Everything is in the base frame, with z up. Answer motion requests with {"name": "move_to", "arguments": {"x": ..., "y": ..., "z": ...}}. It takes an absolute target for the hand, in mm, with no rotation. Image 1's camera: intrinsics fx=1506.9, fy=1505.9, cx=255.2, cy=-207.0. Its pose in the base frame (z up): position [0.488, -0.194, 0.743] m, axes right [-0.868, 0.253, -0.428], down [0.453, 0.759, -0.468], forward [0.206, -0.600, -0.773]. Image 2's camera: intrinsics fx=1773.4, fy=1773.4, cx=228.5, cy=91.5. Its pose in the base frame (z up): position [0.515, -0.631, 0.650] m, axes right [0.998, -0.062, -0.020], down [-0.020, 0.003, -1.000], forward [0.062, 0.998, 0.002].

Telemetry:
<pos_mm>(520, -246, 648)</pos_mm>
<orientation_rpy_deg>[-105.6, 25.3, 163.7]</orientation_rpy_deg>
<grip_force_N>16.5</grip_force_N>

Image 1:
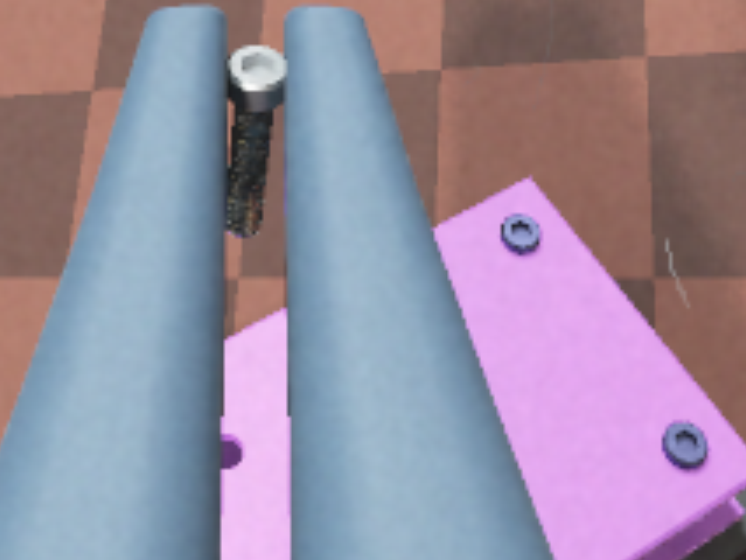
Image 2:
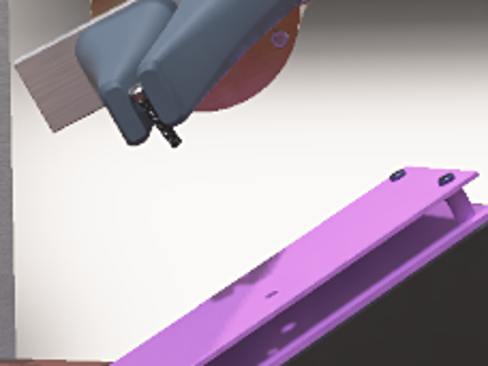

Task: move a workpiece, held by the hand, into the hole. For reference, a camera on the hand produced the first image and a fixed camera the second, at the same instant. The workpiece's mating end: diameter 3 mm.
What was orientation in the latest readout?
[-105.6, 25.3, 163.7]

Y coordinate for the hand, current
-246
